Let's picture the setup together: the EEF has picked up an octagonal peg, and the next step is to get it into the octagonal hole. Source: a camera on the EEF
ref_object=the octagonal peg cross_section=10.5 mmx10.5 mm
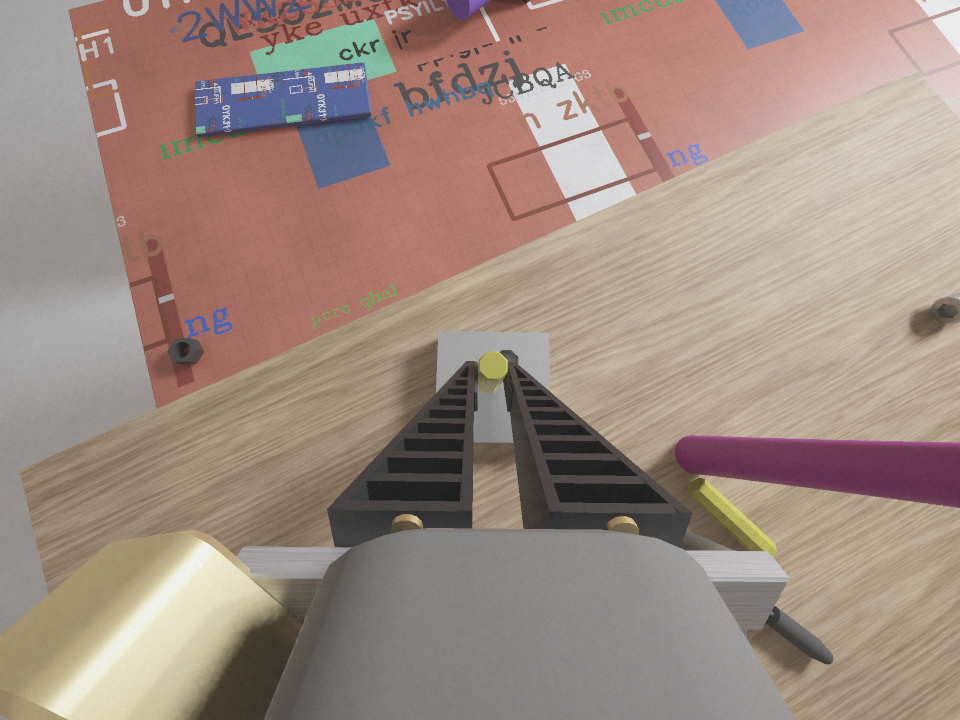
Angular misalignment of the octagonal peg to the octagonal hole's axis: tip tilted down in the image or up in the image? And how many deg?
0°
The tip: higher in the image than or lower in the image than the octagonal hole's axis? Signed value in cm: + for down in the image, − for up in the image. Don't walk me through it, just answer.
1.23
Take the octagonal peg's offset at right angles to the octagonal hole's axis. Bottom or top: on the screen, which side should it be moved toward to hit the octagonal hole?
top
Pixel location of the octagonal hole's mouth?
(506, 361)
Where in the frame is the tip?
(487, 382)
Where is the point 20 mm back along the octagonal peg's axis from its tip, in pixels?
(489, 376)
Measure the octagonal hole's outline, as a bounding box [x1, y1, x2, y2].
[494, 350, 518, 373]
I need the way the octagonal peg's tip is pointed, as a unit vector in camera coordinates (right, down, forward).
[-0.02, 0.20, 0.98]
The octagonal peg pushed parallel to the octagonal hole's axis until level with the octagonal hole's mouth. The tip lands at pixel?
(487, 385)
